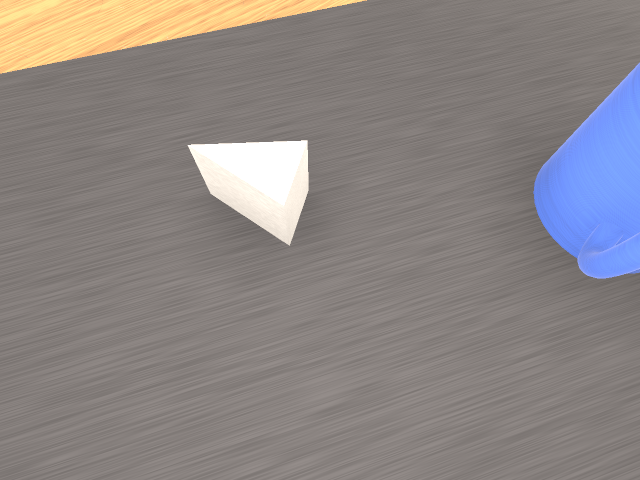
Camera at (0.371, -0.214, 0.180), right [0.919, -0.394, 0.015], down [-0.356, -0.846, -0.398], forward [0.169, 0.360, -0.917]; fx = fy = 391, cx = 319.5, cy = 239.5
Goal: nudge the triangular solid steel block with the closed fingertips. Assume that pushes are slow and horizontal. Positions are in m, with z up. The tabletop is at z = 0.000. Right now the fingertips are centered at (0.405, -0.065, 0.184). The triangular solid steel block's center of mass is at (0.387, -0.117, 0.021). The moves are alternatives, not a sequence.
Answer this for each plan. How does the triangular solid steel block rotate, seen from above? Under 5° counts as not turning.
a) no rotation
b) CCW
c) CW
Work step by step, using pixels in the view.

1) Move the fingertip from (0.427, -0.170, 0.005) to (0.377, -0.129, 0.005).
Center of mass: (264, 188)
Path: (387, 266) to (257, 231)
Looking along the push, its line passes 0.016 m left of the center of mass.
Pushing on the left turns it clockwise.
Answer: c

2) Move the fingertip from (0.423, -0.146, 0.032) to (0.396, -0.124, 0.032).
Center of mass: (264, 188)
Path: (363, 200) to (288, 181)
The line of the push goes through the center of mass.
That leaves almost no lever to turn it.
Answer: a
